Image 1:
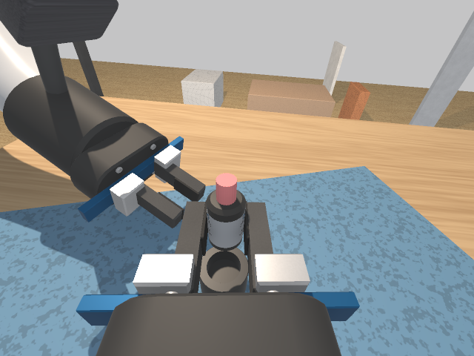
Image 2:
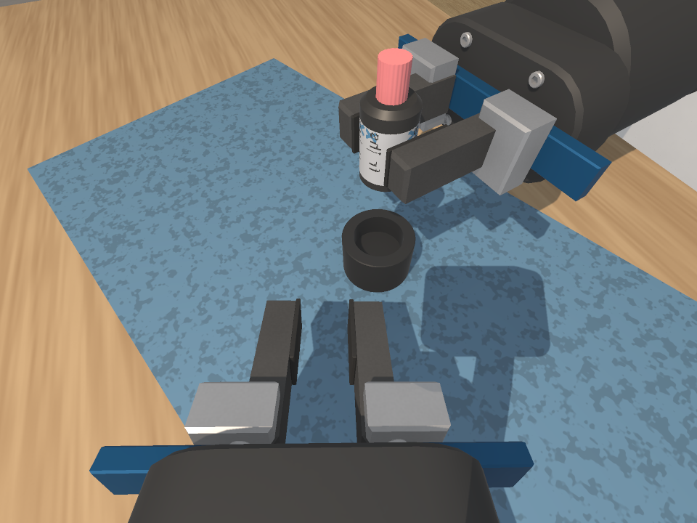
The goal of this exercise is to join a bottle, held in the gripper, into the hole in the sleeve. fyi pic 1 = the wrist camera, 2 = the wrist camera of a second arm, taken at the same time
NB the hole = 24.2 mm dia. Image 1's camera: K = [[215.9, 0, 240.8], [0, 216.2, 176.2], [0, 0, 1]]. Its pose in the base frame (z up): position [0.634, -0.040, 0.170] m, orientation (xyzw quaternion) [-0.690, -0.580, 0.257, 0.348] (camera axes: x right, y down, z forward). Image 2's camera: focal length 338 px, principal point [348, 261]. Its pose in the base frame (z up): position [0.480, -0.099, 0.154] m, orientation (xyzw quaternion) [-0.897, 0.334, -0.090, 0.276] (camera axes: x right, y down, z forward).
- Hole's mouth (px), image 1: [223, 266]
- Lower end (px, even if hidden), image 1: [225, 237]
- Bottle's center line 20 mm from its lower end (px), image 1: [225, 215]
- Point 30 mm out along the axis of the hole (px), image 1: [223, 240]
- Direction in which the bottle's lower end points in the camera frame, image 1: [-0.05, 0.78, 0.63]
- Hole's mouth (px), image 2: [378, 235]
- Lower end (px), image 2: [384, 177]
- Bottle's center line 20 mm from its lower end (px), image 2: [388, 133]
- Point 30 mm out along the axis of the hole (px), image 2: [382, 190]
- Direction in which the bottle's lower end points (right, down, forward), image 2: [0.02, 0.56, 0.83]
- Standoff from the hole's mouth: 35 mm
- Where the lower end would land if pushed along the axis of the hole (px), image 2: [379, 233]
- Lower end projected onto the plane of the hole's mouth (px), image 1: [225, 268]
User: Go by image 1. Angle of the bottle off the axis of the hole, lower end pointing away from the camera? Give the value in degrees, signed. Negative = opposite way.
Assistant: 0
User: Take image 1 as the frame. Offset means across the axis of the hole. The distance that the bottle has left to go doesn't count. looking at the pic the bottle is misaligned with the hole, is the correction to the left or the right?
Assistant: to the left
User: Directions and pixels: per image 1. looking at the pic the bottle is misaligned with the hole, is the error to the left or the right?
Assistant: to the right
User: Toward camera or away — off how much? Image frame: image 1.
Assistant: 2 mm toward the camera.
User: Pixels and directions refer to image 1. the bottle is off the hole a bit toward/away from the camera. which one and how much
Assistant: toward, 2 mm
